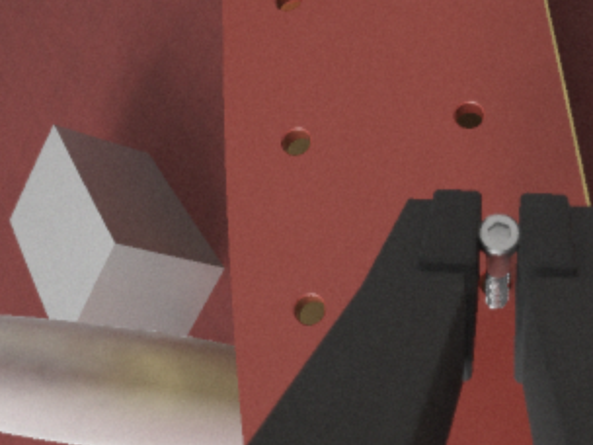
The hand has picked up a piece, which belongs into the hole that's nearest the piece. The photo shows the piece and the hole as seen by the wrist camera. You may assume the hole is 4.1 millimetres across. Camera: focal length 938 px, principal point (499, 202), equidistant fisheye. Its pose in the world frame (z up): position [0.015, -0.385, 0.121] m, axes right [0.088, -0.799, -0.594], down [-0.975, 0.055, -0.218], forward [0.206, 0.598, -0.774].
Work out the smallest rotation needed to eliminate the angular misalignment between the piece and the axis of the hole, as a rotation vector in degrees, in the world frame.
[-2, 0, 0]
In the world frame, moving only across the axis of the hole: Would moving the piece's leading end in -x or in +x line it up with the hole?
+x
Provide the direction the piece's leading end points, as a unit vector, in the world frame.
[-0.17, 0.59, -0.79]
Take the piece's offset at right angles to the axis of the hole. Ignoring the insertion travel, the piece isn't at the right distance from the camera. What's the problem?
It's too close to the camera.
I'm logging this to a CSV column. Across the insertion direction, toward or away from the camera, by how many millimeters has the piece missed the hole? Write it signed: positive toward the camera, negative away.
2.3
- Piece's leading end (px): (496, 298)
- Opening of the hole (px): (495, 282)
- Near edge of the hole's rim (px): (496, 296)
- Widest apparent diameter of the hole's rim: 31 px
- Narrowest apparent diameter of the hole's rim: 29 px
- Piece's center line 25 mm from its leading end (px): (499, 233)
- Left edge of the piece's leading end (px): (485, 299)
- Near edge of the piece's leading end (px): (497, 309)
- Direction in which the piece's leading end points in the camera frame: [-0.01, 0.37, 0.93]
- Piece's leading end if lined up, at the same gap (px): (495, 281)
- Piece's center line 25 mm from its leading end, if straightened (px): (491, 233)
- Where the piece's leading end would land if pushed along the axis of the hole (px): (496, 298)
